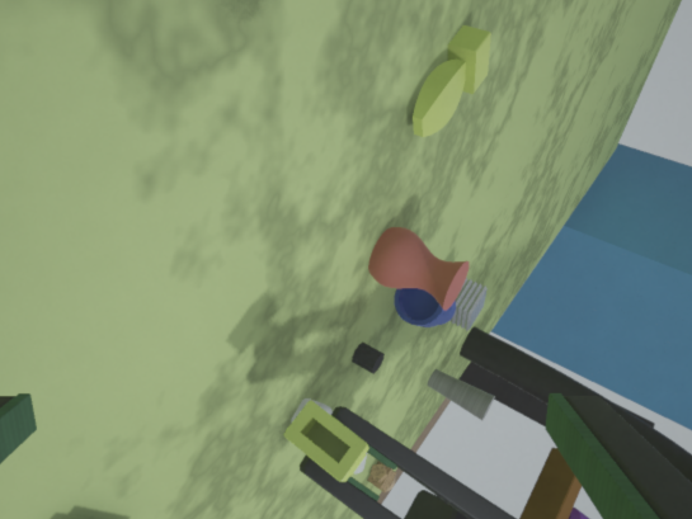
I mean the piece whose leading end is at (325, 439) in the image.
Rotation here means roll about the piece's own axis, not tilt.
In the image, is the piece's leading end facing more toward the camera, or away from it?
Toward

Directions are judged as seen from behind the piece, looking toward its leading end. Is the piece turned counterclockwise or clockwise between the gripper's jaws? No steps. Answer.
Counterclockwise

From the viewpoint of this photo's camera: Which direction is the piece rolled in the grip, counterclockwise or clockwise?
Clockwise

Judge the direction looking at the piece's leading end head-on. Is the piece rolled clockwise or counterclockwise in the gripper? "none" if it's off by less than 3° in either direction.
Clockwise

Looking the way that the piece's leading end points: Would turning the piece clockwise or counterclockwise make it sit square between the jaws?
Clockwise
